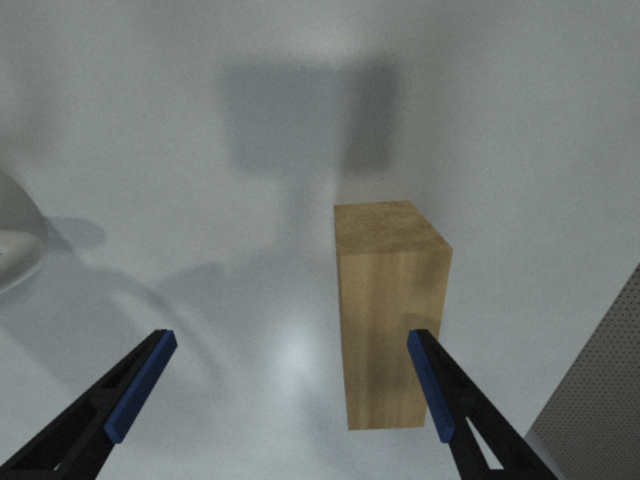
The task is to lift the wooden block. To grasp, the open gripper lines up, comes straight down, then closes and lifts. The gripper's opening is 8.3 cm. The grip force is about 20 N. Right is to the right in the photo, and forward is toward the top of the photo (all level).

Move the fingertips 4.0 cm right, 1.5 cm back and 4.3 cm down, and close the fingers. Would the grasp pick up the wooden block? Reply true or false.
true

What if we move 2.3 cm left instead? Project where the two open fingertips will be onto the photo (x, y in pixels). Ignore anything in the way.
[112, 337] and [343, 337]

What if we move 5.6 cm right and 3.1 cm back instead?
[329, 392] and [532, 392]

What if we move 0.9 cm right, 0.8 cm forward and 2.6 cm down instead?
[221, 277] and [414, 277]

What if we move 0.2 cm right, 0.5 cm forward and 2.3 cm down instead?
[203, 288] and [398, 287]

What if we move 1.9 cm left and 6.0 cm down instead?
[193, 254] and [342, 253]

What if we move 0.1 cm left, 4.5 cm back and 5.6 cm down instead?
[234, 322] and [370, 321]

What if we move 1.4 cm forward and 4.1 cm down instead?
[209, 248] and [386, 247]
